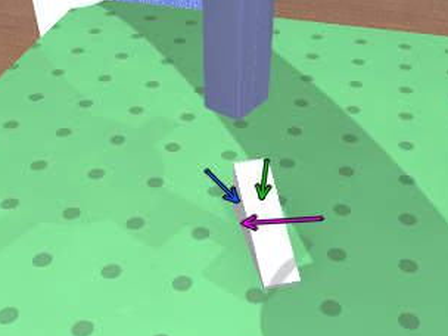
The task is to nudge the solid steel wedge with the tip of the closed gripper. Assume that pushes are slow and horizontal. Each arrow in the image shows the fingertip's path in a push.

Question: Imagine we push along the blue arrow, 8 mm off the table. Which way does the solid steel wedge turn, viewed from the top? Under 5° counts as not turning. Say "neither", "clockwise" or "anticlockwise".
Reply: neither
